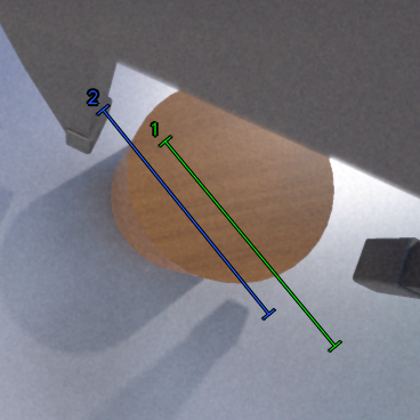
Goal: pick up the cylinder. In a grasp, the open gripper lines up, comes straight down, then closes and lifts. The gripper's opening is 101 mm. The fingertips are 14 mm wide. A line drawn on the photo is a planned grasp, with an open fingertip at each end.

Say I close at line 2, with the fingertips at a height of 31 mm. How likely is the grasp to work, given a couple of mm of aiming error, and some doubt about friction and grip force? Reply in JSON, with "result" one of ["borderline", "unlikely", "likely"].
{"result": "likely"}
